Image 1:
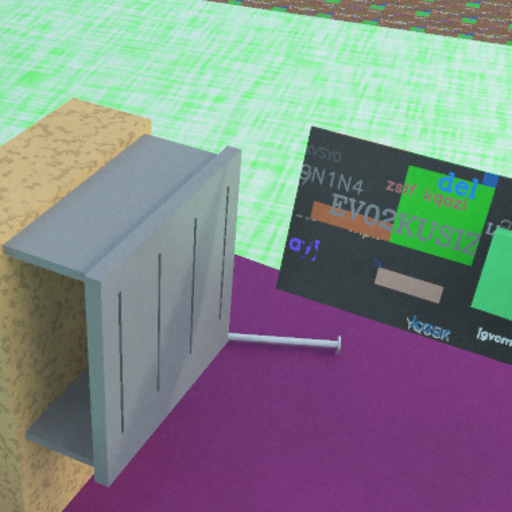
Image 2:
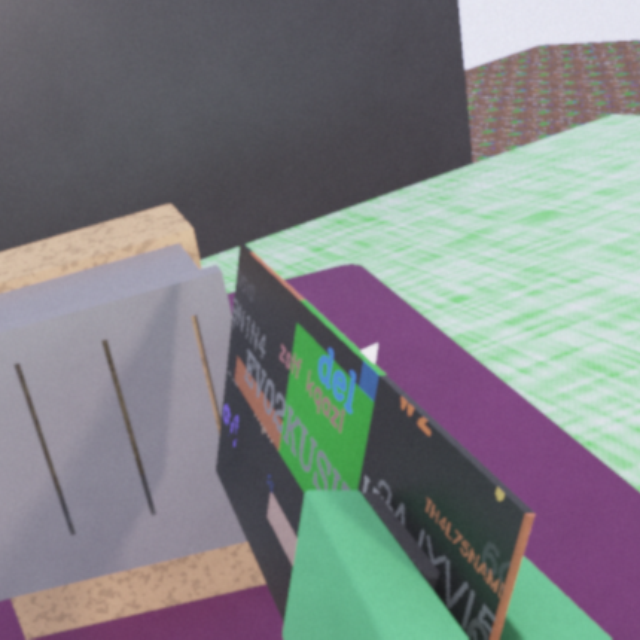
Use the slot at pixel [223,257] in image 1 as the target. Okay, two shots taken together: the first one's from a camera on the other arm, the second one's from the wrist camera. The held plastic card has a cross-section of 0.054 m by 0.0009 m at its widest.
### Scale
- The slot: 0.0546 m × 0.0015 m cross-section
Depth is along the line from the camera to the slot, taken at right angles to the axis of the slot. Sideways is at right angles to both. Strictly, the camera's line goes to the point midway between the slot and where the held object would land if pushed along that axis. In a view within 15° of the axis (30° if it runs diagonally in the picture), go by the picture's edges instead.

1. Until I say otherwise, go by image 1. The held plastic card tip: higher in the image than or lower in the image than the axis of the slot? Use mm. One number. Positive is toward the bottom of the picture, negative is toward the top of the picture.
-21

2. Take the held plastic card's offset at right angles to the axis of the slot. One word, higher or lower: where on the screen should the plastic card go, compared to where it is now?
lower

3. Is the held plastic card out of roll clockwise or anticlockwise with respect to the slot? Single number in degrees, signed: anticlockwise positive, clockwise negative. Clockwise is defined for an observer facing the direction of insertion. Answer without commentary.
-16.7

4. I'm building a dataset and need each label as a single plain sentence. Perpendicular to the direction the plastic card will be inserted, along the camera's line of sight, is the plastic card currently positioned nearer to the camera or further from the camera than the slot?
It is positioned nearer to the camera.
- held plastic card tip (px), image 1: (293, 210)
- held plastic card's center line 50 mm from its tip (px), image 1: (443, 254)
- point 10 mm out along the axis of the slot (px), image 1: (249, 265)
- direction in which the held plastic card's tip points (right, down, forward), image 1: [-0.89, -0.33, 0.32]
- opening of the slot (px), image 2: (215, 409)
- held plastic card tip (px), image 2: (228, 363)
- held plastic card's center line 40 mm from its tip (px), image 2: (297, 471)
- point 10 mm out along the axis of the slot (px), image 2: (226, 430)
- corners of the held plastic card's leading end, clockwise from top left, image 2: (238, 249), (243, 249), (219, 464), (215, 464)
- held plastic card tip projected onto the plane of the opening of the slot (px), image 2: (203, 323)
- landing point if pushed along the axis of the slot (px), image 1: (230, 191)
